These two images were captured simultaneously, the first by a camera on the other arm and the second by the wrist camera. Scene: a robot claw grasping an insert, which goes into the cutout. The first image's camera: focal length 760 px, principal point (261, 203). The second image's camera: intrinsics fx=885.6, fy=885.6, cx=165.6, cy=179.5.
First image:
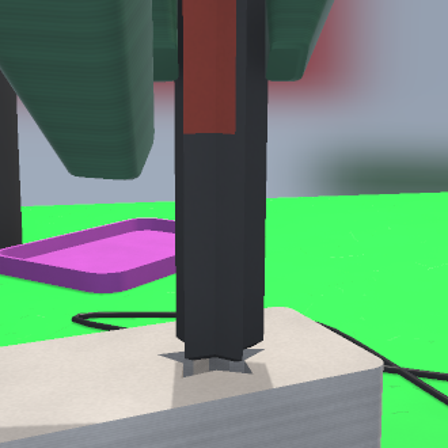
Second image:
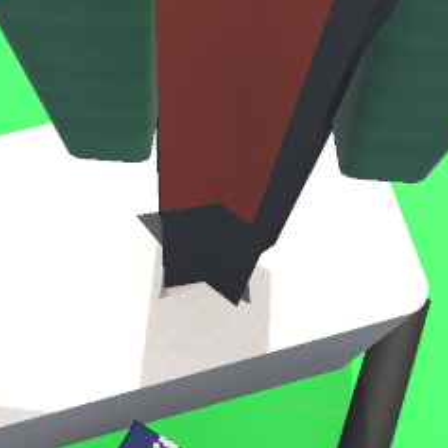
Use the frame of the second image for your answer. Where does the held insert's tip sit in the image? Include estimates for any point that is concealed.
(211, 250)
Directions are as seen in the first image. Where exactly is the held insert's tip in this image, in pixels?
(218, 349)
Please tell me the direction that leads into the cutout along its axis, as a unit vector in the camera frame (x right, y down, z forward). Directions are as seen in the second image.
[0.01, 0.34, 0.94]
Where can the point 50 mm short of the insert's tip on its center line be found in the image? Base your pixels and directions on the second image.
(235, 135)
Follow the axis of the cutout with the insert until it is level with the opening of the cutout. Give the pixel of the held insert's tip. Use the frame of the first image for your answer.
(218, 361)
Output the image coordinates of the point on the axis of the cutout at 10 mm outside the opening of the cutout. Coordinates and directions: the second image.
(209, 222)
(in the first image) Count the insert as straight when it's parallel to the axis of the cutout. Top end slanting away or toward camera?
toward
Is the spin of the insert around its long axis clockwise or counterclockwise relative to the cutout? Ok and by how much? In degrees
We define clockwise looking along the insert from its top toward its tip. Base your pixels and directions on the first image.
Clockwise, 12 degrees
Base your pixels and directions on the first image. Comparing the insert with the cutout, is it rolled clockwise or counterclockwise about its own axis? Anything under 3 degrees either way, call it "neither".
Clockwise
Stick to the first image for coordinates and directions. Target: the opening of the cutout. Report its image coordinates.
(213, 358)
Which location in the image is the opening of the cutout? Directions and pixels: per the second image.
(206, 241)
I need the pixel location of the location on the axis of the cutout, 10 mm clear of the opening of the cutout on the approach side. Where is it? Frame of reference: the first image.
(212, 310)
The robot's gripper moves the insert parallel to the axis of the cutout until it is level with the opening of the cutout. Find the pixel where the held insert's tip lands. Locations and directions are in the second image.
(211, 254)
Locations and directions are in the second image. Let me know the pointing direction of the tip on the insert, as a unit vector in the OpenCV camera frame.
[0.00, 0.30, 0.95]
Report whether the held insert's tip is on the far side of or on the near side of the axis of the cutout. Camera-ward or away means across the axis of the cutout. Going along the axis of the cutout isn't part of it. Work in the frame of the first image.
Near side
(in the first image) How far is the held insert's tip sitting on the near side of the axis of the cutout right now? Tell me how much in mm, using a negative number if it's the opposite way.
+2.1
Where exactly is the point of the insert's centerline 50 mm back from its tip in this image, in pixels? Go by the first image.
(219, 97)
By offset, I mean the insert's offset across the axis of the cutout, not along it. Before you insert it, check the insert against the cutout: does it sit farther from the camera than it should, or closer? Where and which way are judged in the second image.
Closer
